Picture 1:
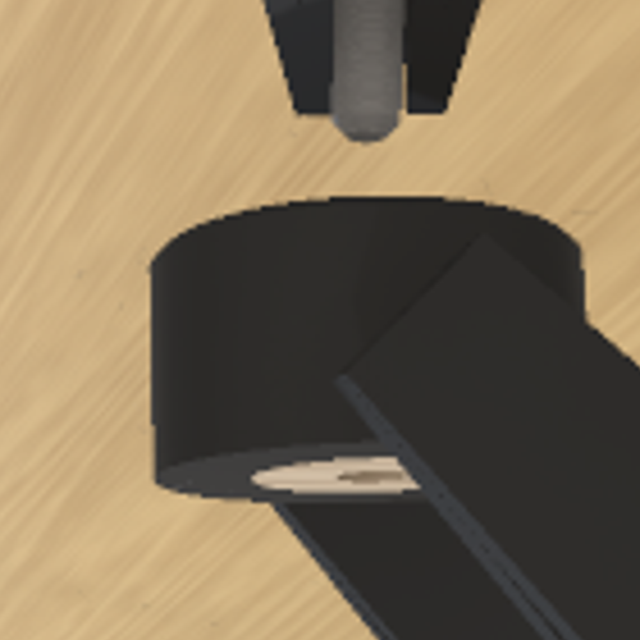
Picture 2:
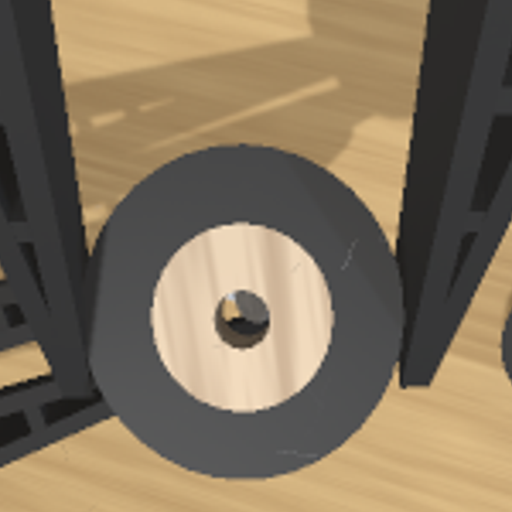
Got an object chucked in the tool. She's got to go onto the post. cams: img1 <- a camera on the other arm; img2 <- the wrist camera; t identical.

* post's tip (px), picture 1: [365, 137]
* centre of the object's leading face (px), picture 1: [366, 260]
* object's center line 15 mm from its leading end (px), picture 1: [372, 430]
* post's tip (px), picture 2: [257, 300]
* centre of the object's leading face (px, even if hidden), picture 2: [248, 309]
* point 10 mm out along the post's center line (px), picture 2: [260, 308]
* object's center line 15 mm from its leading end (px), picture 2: [243, 317]
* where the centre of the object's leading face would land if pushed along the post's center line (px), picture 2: [245, 301]
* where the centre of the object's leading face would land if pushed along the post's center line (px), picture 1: [370, 131]
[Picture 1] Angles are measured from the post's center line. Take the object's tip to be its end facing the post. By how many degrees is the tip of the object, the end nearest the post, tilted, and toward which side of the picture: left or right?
4° to the left
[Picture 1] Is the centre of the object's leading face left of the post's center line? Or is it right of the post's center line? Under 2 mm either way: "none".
none
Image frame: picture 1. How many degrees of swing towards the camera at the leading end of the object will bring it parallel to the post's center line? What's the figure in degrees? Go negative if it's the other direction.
+3
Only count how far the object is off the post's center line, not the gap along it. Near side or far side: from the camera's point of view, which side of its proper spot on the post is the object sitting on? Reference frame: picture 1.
Near side
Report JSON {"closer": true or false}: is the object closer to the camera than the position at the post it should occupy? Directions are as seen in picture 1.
{"closer": true}
